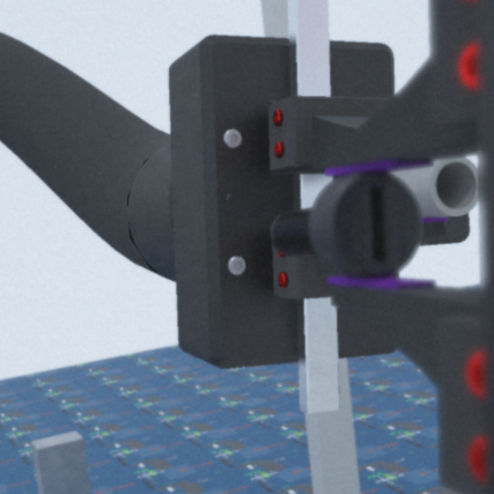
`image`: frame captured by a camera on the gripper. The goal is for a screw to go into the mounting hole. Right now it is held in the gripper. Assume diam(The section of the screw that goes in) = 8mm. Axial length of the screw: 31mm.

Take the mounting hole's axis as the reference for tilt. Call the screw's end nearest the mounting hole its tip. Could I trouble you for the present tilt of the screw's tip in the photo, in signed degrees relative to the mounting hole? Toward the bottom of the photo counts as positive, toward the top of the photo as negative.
+2°

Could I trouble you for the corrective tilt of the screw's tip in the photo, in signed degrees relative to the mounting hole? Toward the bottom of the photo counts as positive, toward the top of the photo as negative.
-2°

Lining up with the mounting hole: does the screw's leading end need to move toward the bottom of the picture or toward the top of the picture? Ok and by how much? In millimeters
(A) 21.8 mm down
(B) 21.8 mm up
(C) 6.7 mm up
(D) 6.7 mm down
C

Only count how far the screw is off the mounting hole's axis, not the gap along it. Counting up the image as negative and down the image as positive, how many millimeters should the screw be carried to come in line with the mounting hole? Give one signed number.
-6.7 mm

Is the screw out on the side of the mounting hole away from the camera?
No

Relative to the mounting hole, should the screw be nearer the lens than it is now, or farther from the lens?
Farther
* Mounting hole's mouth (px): (456, 185)
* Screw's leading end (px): (290, 233)
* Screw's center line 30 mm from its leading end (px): (373, 224)
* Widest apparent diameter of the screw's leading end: 44 px
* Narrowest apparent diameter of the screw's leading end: 41 px
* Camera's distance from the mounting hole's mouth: 17.2 cm
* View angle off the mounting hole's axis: 34°
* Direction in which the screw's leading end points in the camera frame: [-0.32, 0.01, 0.95]
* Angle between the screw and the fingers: 6°
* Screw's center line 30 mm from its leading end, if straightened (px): (375, 232)
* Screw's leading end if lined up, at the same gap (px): (484, 182)
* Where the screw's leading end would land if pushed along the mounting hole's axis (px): (271, 234)
